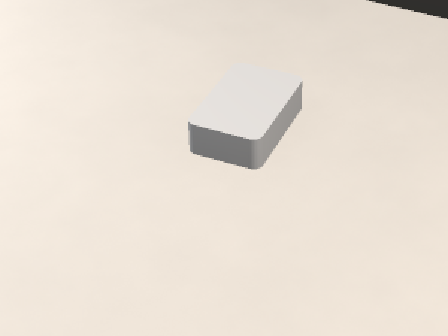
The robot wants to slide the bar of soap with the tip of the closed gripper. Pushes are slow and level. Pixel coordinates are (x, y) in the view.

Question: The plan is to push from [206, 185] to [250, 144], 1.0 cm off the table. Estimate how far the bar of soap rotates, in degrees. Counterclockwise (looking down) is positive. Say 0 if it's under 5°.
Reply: 8
